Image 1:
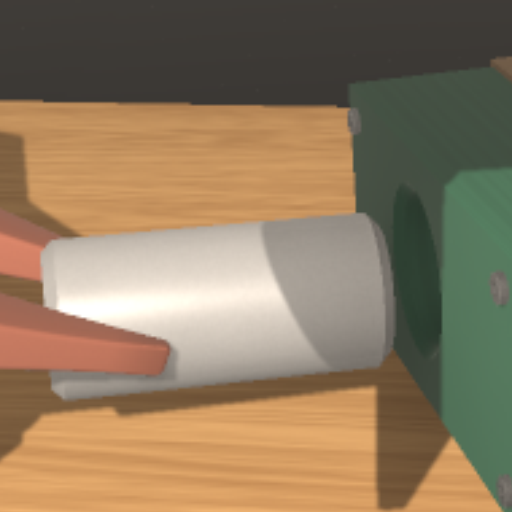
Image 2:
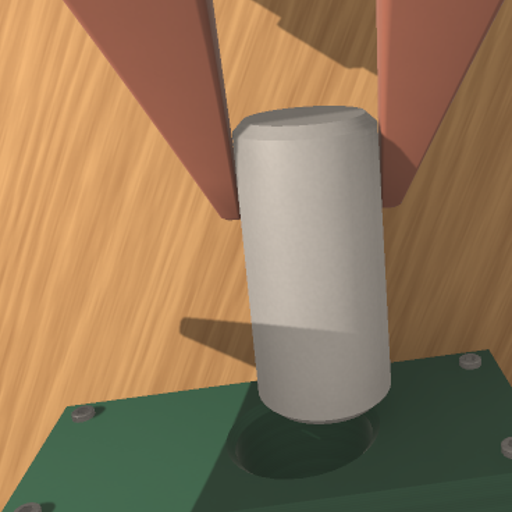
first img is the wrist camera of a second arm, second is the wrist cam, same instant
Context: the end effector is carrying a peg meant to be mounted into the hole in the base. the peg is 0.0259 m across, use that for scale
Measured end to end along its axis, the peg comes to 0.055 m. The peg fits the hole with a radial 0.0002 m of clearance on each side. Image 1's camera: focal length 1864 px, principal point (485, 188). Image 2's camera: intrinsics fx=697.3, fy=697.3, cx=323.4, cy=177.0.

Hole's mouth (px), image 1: (416, 270)
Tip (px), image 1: (381, 288)
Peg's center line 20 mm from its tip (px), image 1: (262, 300)
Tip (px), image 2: (325, 391)
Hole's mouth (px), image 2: (302, 429)
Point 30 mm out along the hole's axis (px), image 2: (281, 282)
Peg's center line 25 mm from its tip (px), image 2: (316, 272)
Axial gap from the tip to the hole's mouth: 0.5 cm
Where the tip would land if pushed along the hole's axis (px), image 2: (328, 413)
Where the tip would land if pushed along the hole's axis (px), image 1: (409, 284)
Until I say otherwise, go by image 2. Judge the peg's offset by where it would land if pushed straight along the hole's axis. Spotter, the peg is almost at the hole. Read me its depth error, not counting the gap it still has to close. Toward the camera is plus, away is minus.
-4 mm
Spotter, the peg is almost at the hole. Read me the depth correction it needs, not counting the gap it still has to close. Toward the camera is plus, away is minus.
+4 mm
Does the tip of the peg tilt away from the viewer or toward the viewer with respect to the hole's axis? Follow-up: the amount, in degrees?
2 degrees away
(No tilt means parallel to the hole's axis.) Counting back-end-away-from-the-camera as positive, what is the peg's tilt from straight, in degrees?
-2 degrees
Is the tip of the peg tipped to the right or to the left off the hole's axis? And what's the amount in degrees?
3 degrees left
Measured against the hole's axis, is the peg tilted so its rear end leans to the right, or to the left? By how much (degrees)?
3 degrees right
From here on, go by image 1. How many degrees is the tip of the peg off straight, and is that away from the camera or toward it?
2°, toward the camera
